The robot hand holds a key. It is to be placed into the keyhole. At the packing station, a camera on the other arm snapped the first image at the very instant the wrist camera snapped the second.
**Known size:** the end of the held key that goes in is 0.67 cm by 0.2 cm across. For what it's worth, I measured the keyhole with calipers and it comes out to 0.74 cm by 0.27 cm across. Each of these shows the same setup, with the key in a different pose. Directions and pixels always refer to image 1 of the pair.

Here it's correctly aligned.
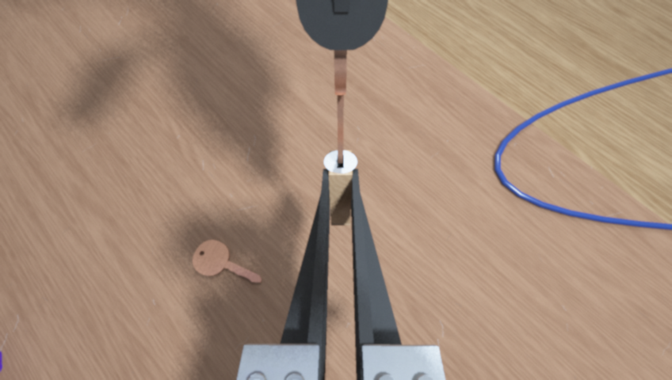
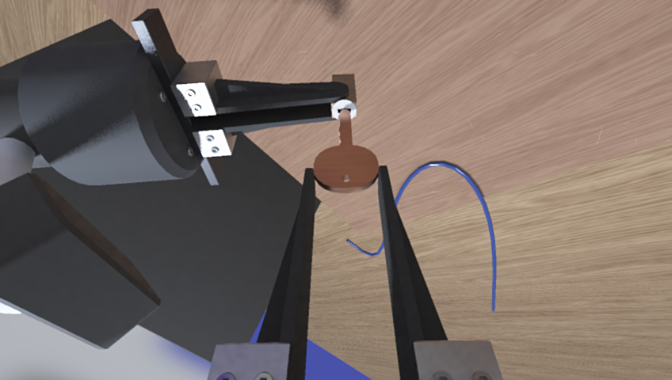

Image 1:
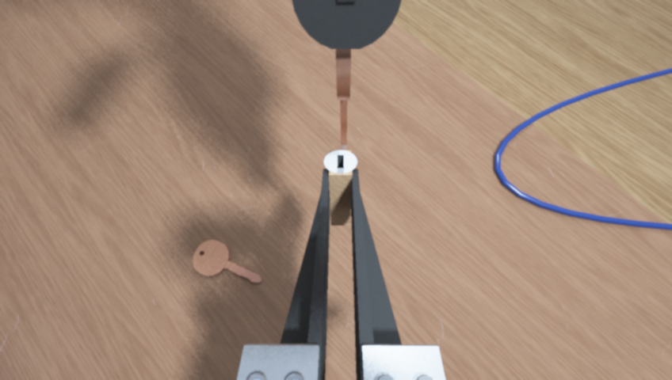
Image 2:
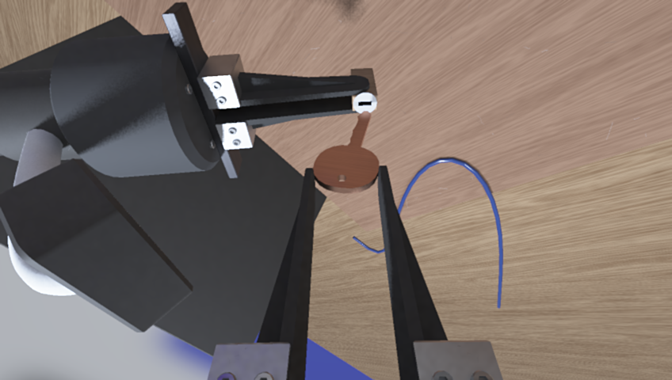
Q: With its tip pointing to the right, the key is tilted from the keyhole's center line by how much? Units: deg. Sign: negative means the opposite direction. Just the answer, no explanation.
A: 0.5
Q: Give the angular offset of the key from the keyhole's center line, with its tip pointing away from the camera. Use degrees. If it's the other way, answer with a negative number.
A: 14.4
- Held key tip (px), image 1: (343, 147)
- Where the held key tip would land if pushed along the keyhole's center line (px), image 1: (343, 161)
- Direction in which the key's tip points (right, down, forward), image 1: [0.02, 0.44, 0.90]
